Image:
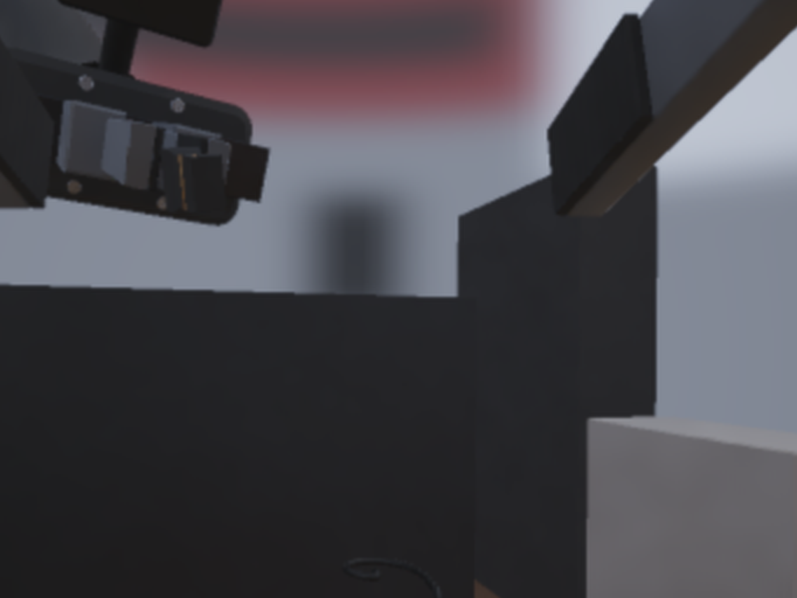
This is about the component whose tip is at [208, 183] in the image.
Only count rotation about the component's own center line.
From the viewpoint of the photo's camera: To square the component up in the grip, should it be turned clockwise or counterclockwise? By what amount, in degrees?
14° clockwise
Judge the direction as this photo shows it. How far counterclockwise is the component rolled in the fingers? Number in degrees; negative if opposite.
14
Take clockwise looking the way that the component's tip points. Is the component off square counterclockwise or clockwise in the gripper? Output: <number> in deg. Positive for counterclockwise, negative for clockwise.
-14
